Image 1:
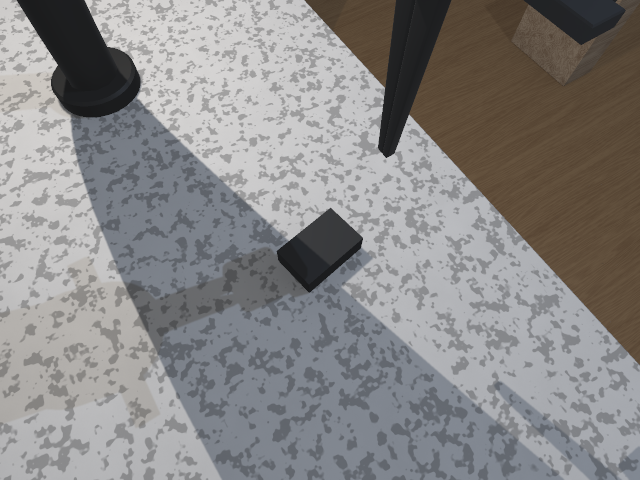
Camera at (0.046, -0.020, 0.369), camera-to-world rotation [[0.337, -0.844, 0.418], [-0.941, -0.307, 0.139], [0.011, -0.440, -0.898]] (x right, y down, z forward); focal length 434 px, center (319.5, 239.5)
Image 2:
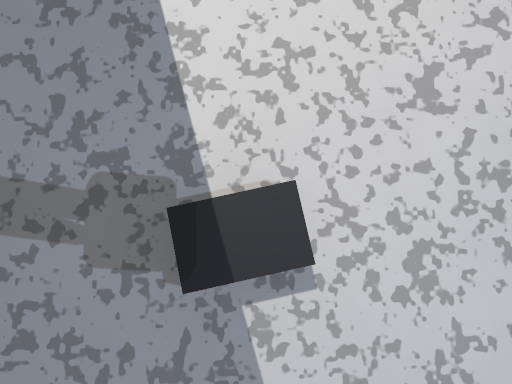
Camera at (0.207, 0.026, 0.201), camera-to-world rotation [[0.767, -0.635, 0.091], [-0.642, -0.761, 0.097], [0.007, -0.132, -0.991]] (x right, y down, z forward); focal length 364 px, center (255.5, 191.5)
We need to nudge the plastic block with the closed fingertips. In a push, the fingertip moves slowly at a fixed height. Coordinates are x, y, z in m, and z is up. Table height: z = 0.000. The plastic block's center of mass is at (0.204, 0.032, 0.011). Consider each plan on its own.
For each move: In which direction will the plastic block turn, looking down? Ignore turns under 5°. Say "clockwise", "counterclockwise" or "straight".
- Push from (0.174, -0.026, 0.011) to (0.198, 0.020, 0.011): straight
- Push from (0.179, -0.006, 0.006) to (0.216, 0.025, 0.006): counterclockwise
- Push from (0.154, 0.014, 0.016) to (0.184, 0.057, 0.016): clockwise
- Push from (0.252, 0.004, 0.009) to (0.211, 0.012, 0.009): clockwise
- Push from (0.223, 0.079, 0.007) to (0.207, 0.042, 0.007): straight
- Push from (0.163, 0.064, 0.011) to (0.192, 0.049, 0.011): clockwise
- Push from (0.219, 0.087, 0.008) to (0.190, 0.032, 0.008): counterclockwise
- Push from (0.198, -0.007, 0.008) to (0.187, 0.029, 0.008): clockwise
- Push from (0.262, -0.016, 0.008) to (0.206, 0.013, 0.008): clockwise
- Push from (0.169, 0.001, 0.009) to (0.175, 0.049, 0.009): clockwise
